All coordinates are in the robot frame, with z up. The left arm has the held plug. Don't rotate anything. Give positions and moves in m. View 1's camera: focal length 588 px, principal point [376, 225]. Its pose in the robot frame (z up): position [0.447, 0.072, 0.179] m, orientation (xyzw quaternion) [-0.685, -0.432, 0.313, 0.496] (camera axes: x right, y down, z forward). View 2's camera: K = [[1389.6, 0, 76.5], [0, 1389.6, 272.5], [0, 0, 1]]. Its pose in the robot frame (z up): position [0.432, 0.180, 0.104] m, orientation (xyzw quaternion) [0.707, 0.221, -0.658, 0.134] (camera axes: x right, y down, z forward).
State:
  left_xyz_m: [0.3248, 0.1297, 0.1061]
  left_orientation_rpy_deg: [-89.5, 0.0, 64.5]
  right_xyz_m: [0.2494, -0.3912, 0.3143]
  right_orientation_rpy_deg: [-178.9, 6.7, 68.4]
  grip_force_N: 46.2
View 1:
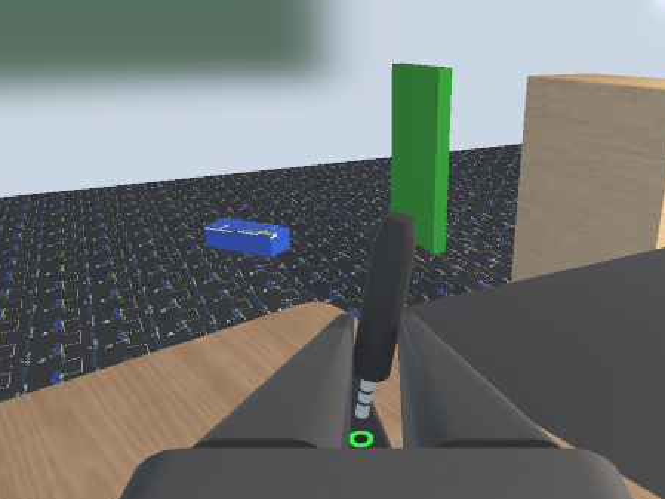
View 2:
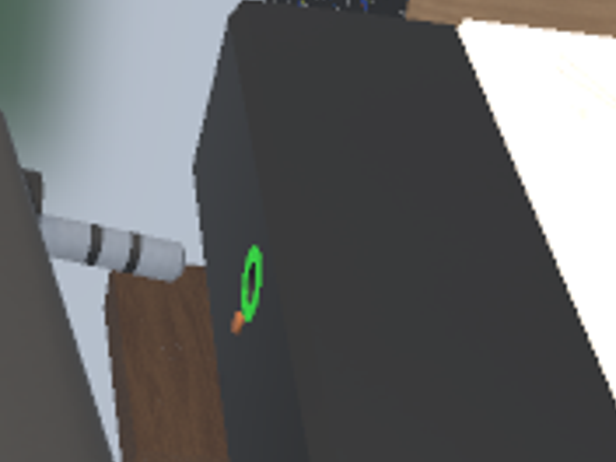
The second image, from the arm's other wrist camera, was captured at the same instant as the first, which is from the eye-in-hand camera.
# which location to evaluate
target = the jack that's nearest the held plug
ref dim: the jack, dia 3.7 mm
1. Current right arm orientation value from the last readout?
[-178.9, 6.7, 68.4]

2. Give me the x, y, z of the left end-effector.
[0.3248, 0.1297, 0.1061]

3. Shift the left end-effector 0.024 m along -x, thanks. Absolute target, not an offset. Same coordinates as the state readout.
[0.3008, 0.1297, 0.1061]
